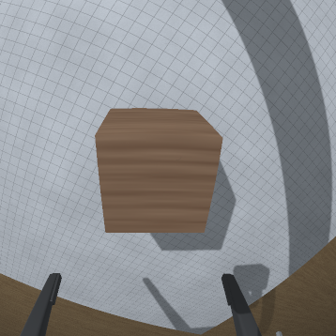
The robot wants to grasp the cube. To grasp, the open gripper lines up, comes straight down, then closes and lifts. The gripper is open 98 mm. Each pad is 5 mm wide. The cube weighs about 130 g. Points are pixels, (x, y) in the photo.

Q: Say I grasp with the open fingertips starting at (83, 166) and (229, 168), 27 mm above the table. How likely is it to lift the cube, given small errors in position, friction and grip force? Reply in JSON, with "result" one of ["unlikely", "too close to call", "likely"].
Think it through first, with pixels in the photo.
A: Way in: clear.
The fingers overlap it by 33 mm from their tips.
Width at the pads: 59 mm
Once gripped, the pads press on it head-on.
Weight: about 130 g
Center of mass: (155, 164), 2 mm horizontally from the middle of where it's gripped
The pads can hold that.
Answer: {"result": "likely"}
